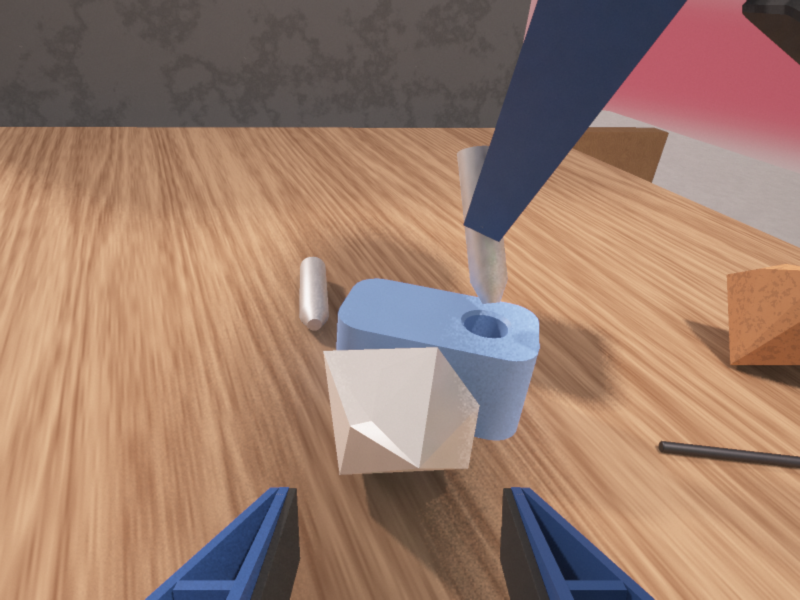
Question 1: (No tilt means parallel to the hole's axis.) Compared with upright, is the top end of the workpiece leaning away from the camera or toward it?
away
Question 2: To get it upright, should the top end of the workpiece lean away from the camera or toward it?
toward
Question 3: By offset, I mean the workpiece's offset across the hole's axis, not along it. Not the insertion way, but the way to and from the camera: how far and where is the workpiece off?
2.0 mm too close to the camera
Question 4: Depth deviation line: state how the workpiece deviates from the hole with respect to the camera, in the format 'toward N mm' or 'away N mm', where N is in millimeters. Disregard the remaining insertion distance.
toward 2.0 mm
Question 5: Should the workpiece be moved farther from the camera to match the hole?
Yes
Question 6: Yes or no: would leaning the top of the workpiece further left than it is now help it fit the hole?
no
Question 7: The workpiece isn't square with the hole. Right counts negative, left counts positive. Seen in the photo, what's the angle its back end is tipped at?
18°
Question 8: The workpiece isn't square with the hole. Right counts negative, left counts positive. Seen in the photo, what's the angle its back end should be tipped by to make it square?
-18°
